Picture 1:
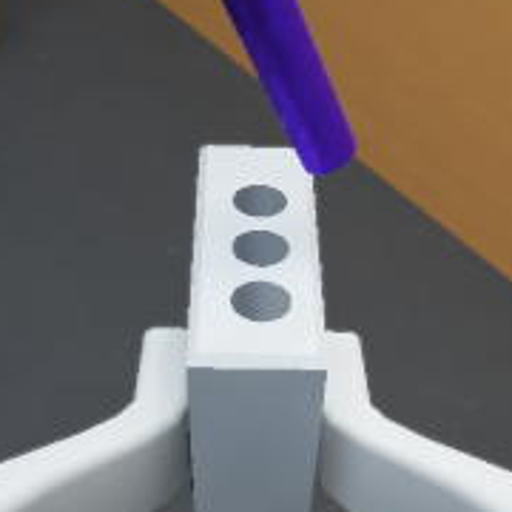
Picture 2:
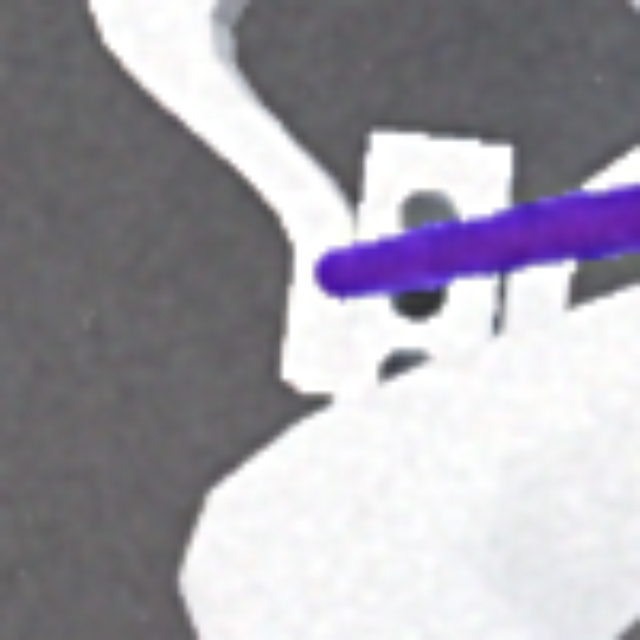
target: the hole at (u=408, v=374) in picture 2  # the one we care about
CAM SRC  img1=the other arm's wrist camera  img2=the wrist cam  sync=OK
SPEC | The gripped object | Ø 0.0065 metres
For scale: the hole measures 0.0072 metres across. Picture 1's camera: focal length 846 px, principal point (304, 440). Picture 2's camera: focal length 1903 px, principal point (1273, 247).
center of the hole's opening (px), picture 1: (259, 200)
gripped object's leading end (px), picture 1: (329, 155)
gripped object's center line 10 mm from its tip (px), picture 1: (294, 77)
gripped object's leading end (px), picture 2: (341, 274)
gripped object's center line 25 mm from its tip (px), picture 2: (444, 253)
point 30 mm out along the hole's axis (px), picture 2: (394, 350)
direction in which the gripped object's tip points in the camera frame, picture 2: [-0.75, 0.09, 0.66]
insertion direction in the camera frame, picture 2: [-0.37, 0.15, 0.92]
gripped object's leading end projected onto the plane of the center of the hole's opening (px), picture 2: (350, 288)
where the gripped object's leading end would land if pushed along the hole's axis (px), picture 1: (320, 249)
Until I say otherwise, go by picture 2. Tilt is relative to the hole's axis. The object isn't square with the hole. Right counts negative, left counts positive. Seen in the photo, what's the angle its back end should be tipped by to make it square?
27°
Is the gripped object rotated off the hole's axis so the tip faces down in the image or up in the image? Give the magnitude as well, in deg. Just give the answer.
1 degree up
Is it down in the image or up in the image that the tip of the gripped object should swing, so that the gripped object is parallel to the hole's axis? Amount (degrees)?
1 degree down
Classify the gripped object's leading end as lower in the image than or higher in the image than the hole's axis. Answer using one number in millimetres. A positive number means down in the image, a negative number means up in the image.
-10
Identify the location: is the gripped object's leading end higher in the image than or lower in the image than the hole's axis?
higher
